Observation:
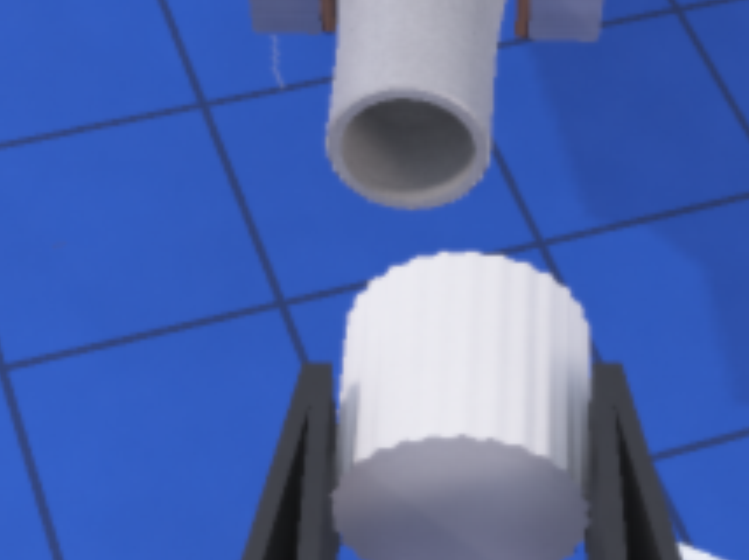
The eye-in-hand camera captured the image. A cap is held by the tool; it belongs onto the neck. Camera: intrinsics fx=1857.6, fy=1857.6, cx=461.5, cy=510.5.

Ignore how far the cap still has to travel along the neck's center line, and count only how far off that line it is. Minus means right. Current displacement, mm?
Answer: -6.9 mm
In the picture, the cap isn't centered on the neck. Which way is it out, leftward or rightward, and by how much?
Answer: Rightward, 6.9 mm
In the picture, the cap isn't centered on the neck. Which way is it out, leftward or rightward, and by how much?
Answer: Rightward, 6.9 mm
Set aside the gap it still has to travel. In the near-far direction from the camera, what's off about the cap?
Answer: It's too near the camera.
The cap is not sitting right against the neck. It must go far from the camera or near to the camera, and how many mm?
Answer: Far from the camera, by 2.3 mm.
